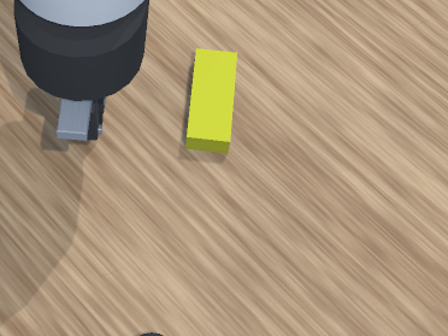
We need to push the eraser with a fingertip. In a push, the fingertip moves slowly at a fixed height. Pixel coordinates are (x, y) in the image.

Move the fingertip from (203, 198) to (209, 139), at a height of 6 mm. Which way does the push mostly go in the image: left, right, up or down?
up

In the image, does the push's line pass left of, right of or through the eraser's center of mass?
Through it

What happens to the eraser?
It slides along with almost no turn.
